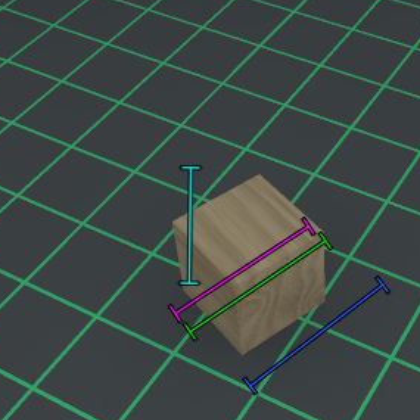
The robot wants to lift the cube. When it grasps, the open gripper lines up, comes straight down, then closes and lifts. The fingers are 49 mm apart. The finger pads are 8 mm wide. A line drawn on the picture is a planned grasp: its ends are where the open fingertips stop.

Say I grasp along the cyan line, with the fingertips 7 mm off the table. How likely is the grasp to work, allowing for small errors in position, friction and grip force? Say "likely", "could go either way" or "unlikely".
unlikely
